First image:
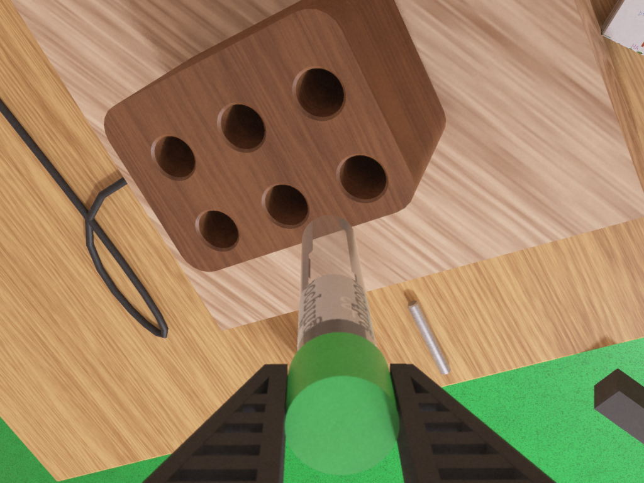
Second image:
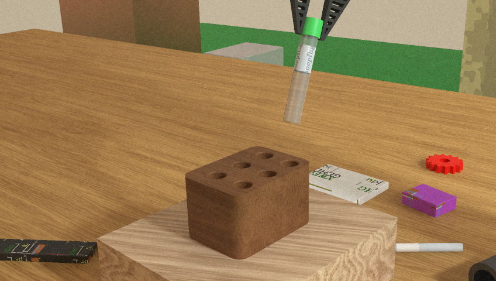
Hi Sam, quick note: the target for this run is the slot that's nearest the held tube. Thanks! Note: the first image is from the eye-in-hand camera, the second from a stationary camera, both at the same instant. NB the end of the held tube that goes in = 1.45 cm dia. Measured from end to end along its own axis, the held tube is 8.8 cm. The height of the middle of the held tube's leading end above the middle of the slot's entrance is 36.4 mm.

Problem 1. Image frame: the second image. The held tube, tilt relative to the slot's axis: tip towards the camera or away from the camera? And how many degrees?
19° towards
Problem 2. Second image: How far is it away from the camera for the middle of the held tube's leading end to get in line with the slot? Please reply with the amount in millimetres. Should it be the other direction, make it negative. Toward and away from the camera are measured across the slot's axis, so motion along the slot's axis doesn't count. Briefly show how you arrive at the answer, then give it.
The second image: tip at (290, 123), slot at (289, 163)
The first image: tip at (328, 239), slot at (361, 178)
Let g be the gap along the axis, d the offset away from the second image's camera, and s the offset to the right in the second image
s ≈ 1.1 mm
In the second image it looks 33.5 mm out along the axis: 0.93 g + 0.38 d = 33.5
In the first image it looks 18.5 mm out along the axis: 0.5 g - 0.86 d - 0.08 s = 18.5
Solving: g = 36.2 mm, d = -0.5 mm
Answer: +0.5
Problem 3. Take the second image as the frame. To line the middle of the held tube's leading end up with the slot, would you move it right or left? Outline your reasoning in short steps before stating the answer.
Tip at (290, 123), slot at (289, 163)
Gap along the axis ≈ 36.4 mm
Pushed straight in, it lands at (291, 163)
Its miss has a component of 1.3 px right
Scale that way ≈ 1.17 px/mm
Offset = 1.3 / 1.17 = 1.1 mm
Answer: Left
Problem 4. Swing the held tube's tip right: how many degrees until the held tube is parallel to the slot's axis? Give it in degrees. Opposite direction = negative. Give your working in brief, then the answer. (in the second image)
Tip at (290, 123)
50 mm back along its center line: (303, 64)
If it were straight, that would be at (290, 64)
The difference has a component of 13.1 px right
At about 1.22 px/mm, that's 13.1 / 1.22 = 10.7 mm
Its rear end leans asin(10.7 / 50) = 12° that way, so its tip points left
Answer: +12
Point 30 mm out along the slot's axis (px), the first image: (333, 225)
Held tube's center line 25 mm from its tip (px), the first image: (331, 274)
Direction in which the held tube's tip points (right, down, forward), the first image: [-0.01, -0.32, 0.95]
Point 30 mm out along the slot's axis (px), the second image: (289, 130)
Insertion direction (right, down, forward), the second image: [0.03, 0.94, 0.34]
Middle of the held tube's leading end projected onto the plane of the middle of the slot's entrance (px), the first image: (364, 182)
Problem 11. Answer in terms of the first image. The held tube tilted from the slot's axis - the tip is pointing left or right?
Left
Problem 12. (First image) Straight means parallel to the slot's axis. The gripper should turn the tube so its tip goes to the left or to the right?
So the tip goes to the right.
